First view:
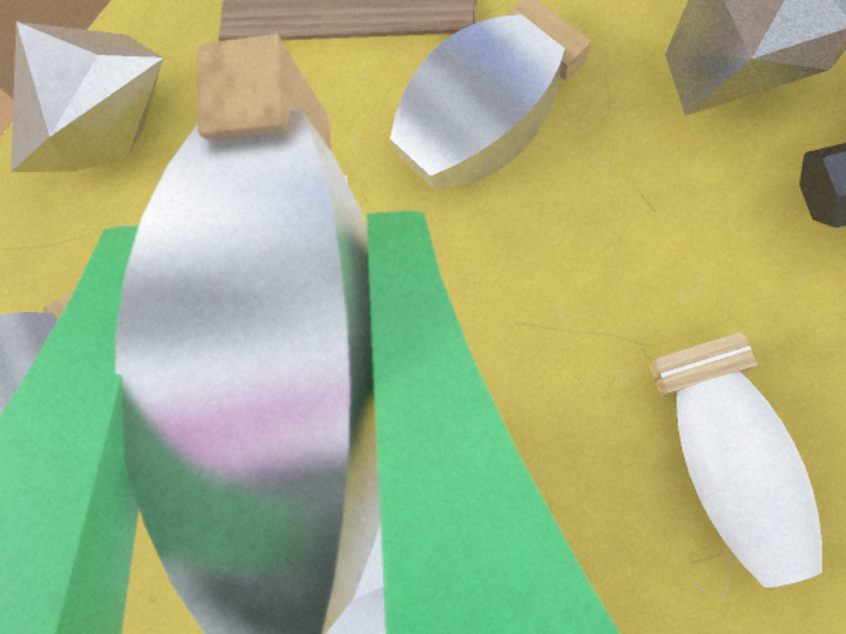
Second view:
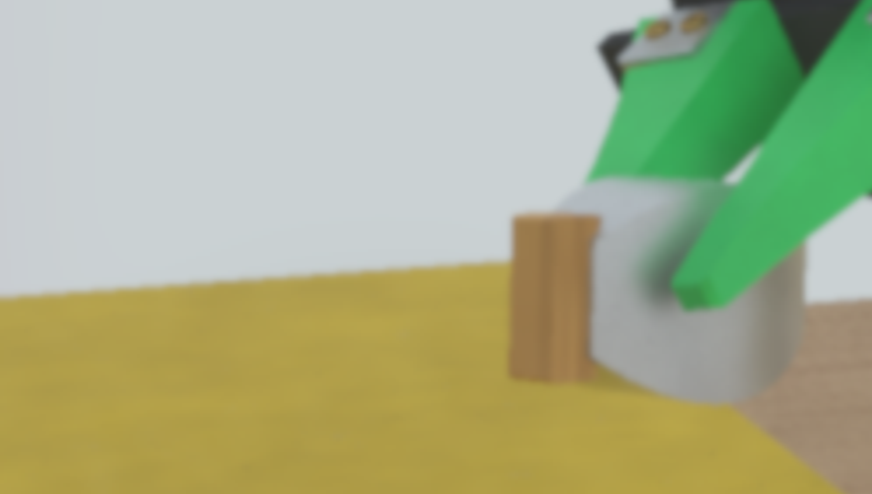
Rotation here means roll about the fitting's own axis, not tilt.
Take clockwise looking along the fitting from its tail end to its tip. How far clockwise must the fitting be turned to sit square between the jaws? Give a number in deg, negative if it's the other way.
9
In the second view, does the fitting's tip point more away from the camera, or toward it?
toward
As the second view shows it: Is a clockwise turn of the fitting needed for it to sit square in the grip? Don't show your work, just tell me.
no
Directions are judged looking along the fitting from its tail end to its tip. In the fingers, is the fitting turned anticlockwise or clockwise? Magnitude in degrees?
9 deg anticlockwise
